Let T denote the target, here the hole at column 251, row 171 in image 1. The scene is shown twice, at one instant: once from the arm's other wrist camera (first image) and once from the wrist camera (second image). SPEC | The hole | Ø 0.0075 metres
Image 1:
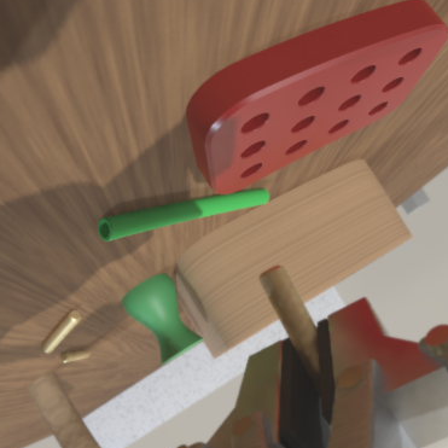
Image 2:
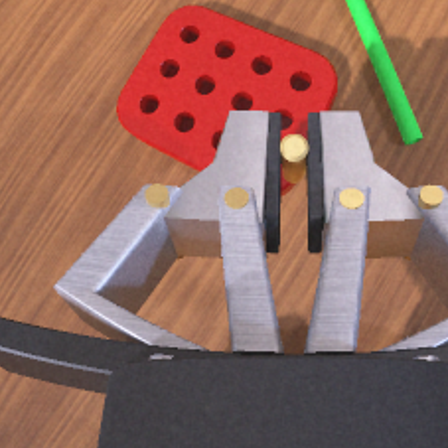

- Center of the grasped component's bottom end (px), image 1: (269, 269)
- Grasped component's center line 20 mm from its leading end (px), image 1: (315, 355)
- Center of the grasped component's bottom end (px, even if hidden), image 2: (294, 172)
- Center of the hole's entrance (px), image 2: (300, 80)
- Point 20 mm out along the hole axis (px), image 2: (297, 58)
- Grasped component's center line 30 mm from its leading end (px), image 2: (294, 149)
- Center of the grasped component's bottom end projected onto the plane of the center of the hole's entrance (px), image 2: (300, 190)
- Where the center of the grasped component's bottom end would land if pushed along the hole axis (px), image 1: (192, 148)

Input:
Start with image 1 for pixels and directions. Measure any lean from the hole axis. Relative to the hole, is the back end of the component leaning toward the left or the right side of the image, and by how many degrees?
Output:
Toward the left side, 4 degrees

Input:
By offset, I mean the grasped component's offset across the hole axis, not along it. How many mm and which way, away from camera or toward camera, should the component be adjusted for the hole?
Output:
37.6 mm away from the camera.

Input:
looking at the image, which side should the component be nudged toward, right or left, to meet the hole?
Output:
right

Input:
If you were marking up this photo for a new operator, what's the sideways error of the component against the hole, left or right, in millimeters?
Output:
Left, 9.2 mm
